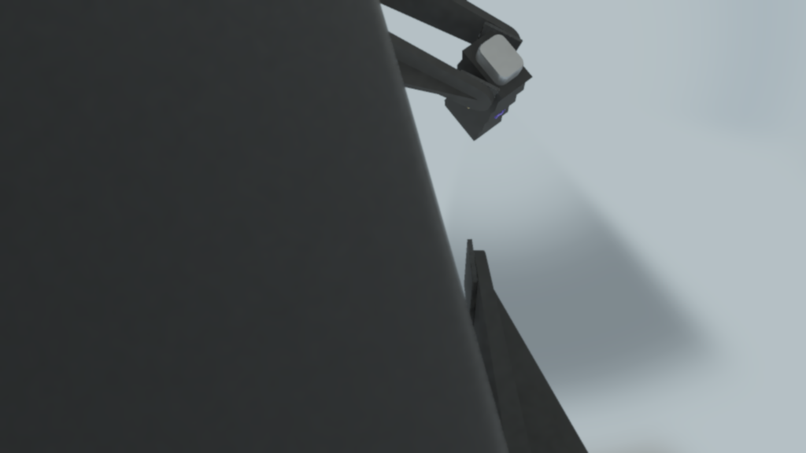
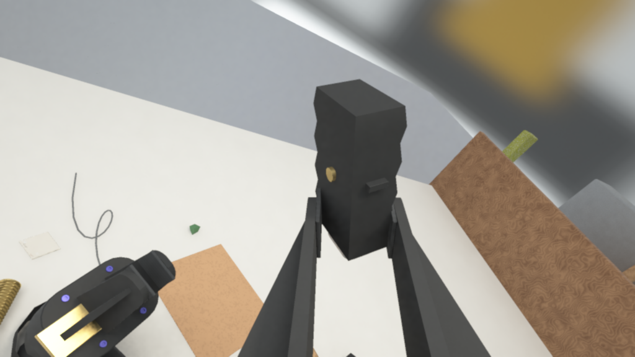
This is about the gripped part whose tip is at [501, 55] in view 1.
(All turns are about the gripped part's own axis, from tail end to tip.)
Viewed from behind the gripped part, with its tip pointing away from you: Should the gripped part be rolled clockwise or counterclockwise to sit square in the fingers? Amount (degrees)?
clockwise, 27°
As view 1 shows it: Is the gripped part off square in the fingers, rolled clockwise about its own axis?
yes
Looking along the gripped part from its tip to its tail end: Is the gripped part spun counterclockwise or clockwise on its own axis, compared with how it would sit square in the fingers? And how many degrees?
clockwise, 27°
